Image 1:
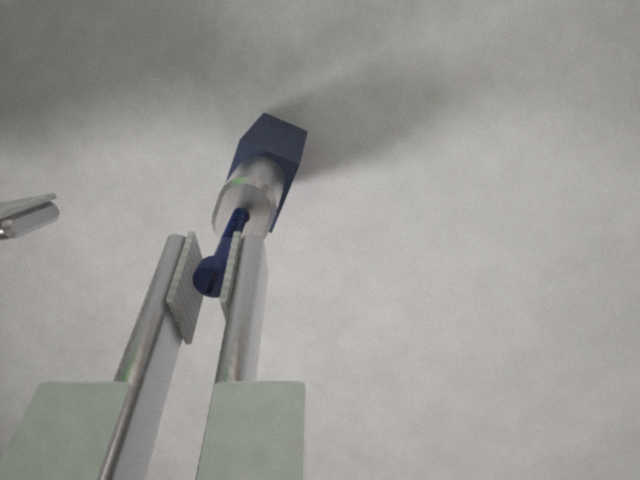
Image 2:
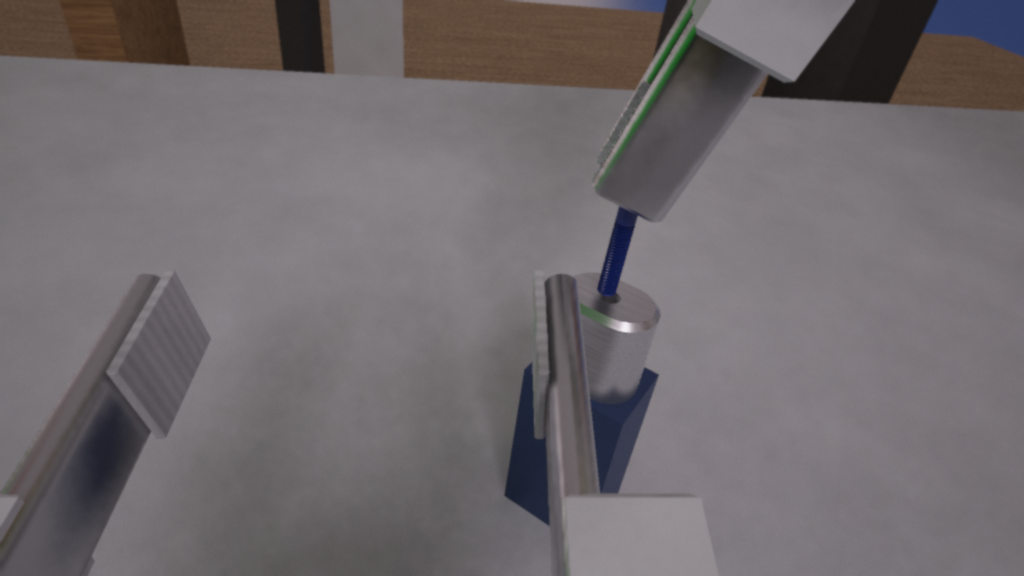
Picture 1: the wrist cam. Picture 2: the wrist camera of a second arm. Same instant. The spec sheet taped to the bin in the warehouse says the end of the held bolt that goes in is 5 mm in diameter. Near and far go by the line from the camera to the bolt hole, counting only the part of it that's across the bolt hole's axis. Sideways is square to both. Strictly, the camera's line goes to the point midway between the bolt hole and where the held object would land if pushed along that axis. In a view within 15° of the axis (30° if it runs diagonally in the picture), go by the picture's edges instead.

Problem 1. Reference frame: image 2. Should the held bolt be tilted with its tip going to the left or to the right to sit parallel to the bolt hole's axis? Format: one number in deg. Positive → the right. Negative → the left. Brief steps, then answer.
Tip at (606, 290)
20 mm back along its center line: (625, 223)
If it were straight, that would be at (622, 223)
The difference has a component of 2.1 px to the right
At about 4.32 px/mm, that's 2.1 / 4.32 = 0.5 mm
Its tail end leans asin(0.5 / 20) = 1° that way, so its tip points to the left
So: 1

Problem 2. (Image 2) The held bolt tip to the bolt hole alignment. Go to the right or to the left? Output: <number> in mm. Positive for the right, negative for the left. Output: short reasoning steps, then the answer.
Tip at (606, 290), bolt hole at (610, 296)
Gap along the axis ≈ 1.5 mm
Pushed straight in, it lands at (605, 295)
Its miss has a component of 5.5 px to the left
Scale that way ≈ 3.97 px/mm
Offset = 5.5 / 3.97 = 1.4 mm
So: 1.4

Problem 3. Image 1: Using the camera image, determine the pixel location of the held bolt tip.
(240, 214)

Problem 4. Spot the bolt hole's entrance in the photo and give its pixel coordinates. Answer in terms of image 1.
(241, 216)

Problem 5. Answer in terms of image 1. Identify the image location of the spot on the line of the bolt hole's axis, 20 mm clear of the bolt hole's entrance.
(227, 244)

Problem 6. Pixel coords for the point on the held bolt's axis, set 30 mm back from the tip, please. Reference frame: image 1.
(220, 263)

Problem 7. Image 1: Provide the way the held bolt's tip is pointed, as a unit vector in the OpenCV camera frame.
[0.00, -0.47, 0.88]

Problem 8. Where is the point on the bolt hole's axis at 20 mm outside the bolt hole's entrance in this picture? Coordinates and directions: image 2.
(627, 230)

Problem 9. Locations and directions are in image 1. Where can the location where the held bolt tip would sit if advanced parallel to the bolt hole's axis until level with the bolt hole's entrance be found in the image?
(241, 212)
